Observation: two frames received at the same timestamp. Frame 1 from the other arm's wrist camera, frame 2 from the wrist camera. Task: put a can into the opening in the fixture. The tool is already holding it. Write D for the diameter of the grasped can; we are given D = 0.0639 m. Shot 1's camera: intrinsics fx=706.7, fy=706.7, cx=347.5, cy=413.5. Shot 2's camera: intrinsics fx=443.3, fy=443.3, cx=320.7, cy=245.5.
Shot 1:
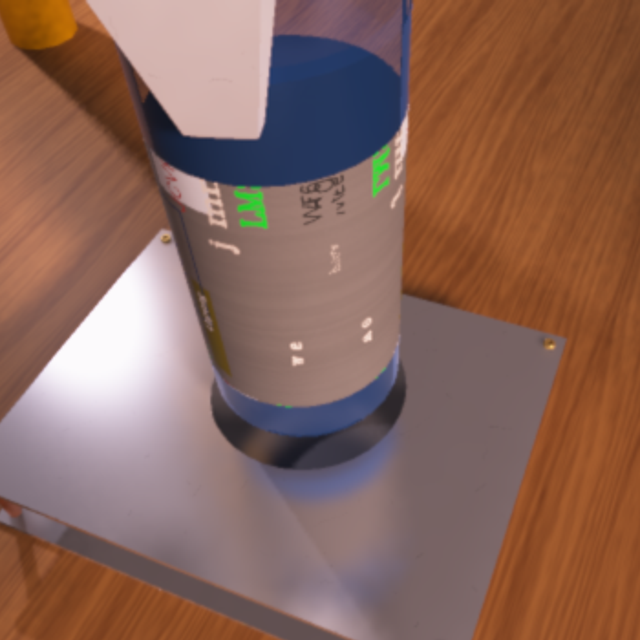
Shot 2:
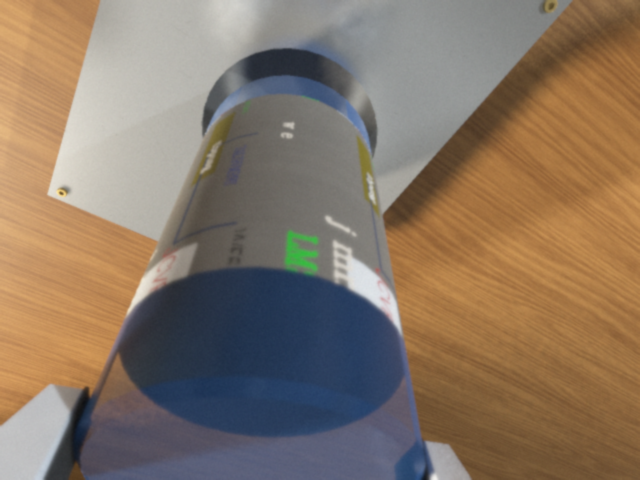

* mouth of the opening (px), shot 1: (307, 384)
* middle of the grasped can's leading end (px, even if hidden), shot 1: (307, 364)
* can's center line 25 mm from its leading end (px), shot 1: (301, 315)
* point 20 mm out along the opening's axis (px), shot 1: (302, 349)
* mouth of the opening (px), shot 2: (290, 139)
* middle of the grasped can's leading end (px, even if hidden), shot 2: (289, 155)
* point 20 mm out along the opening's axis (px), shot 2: (287, 164)
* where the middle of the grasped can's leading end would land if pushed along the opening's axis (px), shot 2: (290, 141)
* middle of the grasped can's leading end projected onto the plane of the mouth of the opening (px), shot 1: (310, 384)

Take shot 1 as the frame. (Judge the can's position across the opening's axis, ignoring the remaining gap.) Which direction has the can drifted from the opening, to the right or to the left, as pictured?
It has drifted to the right.

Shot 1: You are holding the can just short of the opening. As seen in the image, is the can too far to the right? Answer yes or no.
Yes
